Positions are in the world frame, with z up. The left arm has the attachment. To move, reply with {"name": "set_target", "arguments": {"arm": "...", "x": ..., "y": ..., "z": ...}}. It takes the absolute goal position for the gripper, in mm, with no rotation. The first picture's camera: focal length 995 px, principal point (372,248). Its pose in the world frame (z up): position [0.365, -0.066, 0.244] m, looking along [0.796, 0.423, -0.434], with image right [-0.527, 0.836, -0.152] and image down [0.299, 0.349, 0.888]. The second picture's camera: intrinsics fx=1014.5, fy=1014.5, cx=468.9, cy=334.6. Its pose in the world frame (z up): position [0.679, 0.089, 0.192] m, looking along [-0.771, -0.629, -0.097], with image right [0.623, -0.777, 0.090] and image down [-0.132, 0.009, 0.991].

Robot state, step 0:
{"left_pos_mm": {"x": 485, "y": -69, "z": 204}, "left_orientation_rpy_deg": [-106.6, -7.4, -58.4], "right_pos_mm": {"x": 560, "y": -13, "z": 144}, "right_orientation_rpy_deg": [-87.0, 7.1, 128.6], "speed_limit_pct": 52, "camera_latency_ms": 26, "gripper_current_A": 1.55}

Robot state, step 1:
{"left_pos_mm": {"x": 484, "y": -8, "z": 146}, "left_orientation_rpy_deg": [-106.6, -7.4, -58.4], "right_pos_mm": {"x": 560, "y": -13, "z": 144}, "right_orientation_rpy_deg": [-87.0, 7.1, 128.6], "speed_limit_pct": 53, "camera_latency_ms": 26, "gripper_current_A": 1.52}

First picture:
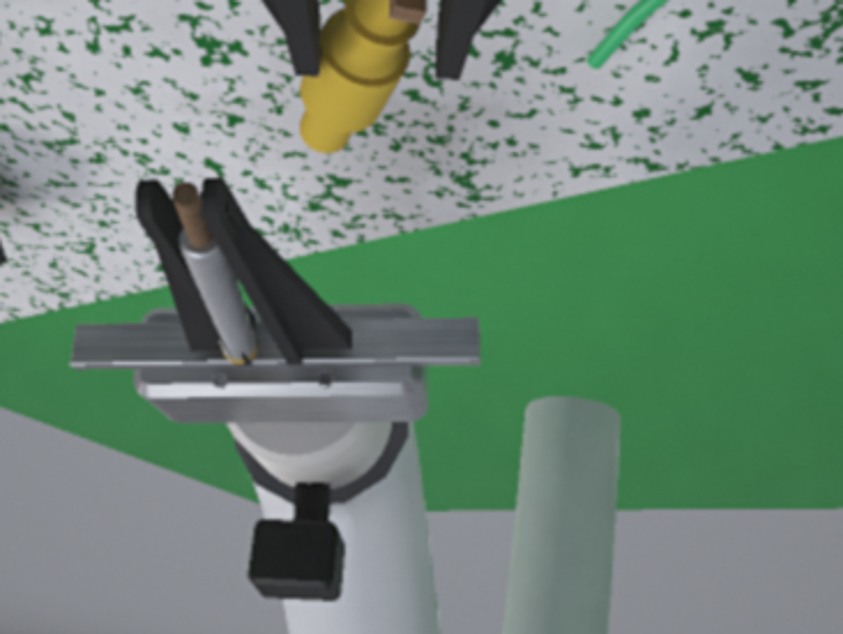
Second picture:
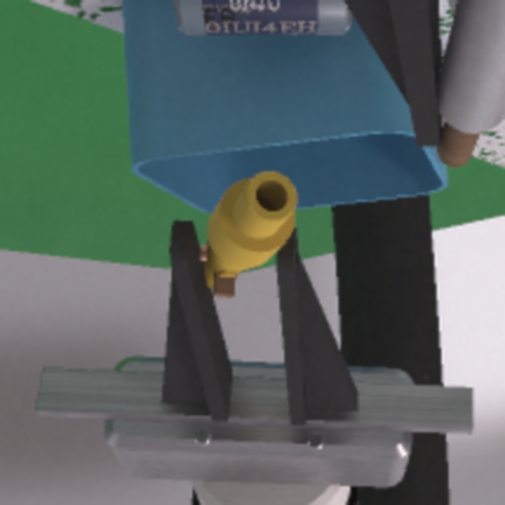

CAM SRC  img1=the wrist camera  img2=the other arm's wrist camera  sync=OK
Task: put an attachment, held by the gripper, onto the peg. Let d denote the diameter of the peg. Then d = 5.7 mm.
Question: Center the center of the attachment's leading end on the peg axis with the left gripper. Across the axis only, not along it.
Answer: {"name": "set_target", "arguments": {"arm": "left", "x": 500, "y": -35, "z": 149}}
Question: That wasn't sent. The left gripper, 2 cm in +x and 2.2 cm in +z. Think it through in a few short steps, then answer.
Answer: Now at {"x": 484, "y": -8, "z": 146}
Move by {"x": 20, "y": 0, "z": 22}
x: 484 + 20 = 504
y: -8 + 0 = -8
z: 146 + 22 = 168
Answer: {"name": "set_target", "arguments": {"arm": "left", "x": 504, "y": -8, "z": 168}}
